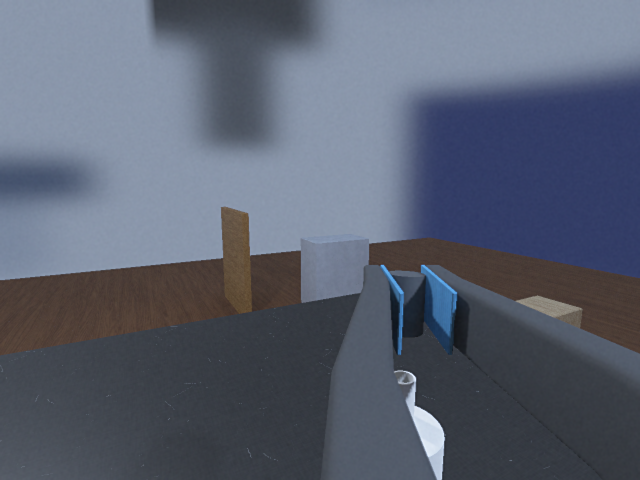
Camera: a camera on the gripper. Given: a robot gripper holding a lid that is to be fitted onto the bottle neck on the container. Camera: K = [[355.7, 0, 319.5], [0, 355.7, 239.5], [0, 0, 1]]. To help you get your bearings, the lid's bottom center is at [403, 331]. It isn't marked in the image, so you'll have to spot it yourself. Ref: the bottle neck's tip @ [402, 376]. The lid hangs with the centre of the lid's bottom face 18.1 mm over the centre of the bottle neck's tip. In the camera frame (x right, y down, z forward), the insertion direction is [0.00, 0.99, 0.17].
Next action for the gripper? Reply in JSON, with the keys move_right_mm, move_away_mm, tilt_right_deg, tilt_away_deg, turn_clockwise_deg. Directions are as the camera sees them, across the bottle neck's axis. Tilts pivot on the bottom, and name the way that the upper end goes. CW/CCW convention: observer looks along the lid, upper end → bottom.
{"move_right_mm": 0.6, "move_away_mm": -3.6, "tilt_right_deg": 0, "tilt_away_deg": -6, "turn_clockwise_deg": 0}

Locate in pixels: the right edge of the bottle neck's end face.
[415, 378]

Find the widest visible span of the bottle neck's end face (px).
26 px

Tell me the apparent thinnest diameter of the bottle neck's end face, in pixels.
13 px

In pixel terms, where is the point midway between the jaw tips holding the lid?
[401, 289]

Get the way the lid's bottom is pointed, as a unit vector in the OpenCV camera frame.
[-0.03, 1.00, 0.06]

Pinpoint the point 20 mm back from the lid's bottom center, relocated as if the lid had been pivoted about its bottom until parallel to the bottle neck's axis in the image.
[405, 284]

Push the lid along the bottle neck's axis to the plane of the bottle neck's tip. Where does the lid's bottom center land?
[401, 372]
